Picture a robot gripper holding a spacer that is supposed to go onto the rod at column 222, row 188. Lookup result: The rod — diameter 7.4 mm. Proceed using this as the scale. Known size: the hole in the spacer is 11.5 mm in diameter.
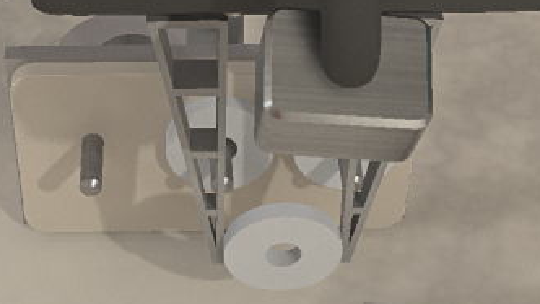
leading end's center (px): (282, 239)
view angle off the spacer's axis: 51°
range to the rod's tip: 45.9 cm
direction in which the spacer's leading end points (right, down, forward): [-0.03, -0.78, 0.62]
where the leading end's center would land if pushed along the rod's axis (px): (277, 185)
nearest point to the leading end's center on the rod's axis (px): (224, 243)
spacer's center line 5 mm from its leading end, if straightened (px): (283, 251)
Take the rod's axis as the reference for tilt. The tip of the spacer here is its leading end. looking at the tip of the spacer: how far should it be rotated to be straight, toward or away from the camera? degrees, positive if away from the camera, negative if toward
+7°
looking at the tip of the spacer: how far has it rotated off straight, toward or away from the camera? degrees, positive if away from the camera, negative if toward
-7°
